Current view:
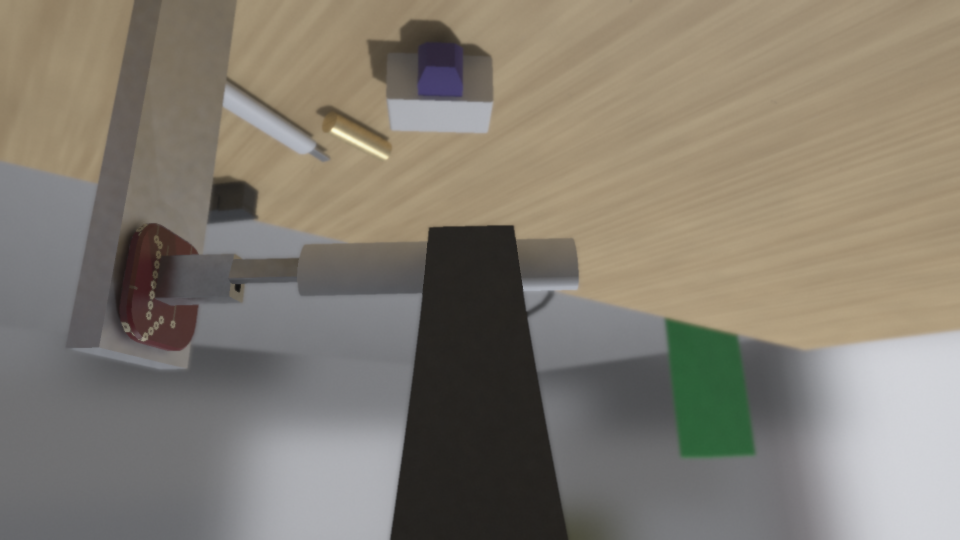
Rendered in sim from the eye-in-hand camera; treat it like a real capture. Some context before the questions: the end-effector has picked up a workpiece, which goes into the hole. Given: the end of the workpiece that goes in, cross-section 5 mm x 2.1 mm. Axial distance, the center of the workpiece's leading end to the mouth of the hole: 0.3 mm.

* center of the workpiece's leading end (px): (232, 271)
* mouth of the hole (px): (238, 278)
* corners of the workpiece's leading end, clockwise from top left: (233, 258), (237, 264), (231, 284), (227, 278)
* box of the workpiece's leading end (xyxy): [227, 258, 237, 284]
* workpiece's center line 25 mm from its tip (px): (357, 268)
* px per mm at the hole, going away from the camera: 2.3
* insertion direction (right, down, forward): [-1.00, 0.03, 0.04]
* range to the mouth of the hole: 12.8 cm
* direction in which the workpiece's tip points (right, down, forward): [-1.00, 0.02, -0.01]
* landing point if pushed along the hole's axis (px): (231, 271)
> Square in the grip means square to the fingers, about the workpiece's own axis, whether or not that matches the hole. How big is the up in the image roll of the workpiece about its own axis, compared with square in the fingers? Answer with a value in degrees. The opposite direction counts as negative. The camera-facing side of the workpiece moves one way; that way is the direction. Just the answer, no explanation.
0.0
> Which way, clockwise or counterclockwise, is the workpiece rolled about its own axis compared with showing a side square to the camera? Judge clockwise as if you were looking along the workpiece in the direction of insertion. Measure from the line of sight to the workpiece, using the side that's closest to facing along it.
clockwise
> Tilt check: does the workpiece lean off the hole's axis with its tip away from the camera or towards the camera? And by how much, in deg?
3.3° towards
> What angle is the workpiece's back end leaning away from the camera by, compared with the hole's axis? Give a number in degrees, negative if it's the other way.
3.3
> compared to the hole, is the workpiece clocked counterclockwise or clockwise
clockwise
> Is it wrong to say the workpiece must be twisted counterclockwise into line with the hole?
No
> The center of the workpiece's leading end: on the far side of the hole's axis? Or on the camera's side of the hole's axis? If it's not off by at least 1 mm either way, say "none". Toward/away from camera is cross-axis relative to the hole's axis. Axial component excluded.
camera's side
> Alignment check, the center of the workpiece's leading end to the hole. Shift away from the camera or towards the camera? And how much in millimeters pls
3 mm away
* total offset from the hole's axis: 3 mm
